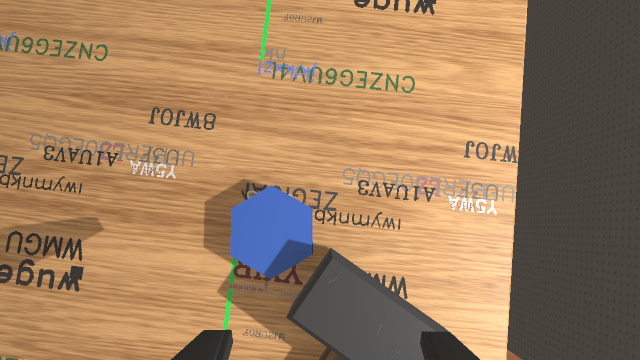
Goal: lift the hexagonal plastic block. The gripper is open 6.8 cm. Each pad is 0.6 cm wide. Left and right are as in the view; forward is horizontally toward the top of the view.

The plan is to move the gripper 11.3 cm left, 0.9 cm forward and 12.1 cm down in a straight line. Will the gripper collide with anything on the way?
No
